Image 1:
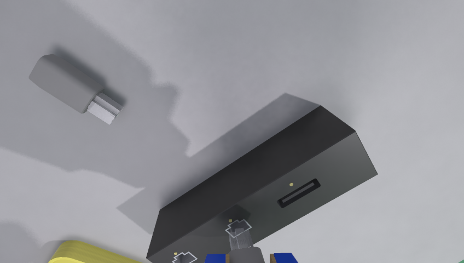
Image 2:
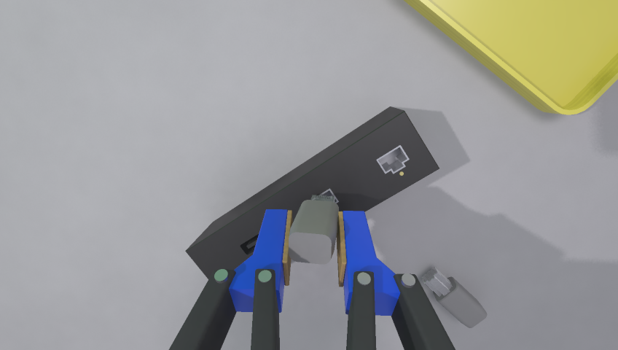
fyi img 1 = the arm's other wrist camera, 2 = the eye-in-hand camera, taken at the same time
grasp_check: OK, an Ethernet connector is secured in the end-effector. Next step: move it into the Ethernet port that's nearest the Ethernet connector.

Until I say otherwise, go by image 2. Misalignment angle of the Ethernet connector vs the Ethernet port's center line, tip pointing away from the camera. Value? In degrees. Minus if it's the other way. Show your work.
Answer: Tip at (323, 201)
30 mm back along its center line: (315, 229)
If it were straight, that would be at (320, 226)
The difference has a component of 3.9 px farther from the camera
At about 2.16 px/mm, that's 3.9 / 2.16 = 1.8 mm
Its rear end leans asin(1.8 / 30) = 3° that way, so its tip points closer to the camera
So: -3
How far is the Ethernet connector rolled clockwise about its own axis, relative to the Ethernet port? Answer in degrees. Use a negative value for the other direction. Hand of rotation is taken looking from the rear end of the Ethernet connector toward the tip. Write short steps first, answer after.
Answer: Across its tip, its midline runs from (312, 200) to (334, 202)
Matched to the Ethernet port, that would run from (314, 206) to (332, 196)
So it's rolled about 35° clockwise
So: 35
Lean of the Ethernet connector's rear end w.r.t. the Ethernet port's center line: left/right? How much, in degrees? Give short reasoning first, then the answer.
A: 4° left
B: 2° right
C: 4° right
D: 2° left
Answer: Tip at (323, 201)
30 mm back along its center line: (315, 229)
If it were straight, that would be at (320, 226)
The difference has a component of 4.8 px left
At about 2.35 px/mm, that's 4.8 / 2.35 = 2.0 mm
Its rear end leans asin(2.0 / 30) = 4° that way, so its tip points right
So: A
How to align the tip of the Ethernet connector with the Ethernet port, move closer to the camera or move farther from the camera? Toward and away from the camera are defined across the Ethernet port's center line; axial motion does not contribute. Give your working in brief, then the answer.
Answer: Image 2: tip at (323, 201), Ethernet port at (323, 201)
Image 1: tip at (239, 235), Ethernet port at (238, 228)
Let g be the gap along the axis, d the offset away from image 2's camera, and s the offset to the right in image 2
s ≈ -0.1 mm
In image 2 it looks -0.1 mm out along the axis: 0.35 g + 0.94 d = -0.1
In image 1 it looks 3.5 mm out along the axis: 0.74 g - 0.66 d - 0.13 s = 3.5
Solving: g = 3.5 mm, d = -1.4 mm
So: Farther
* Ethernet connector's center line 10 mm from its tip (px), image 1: (242, 249)
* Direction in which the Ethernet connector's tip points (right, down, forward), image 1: [-0.15, -0.35, 0.92]
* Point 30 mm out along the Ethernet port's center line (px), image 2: (320, 225)
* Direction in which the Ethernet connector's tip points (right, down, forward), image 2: [0.16, -0.30, 0.94]
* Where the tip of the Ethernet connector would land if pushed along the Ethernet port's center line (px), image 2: (323, 199)
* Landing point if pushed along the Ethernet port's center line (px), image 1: (238, 230)
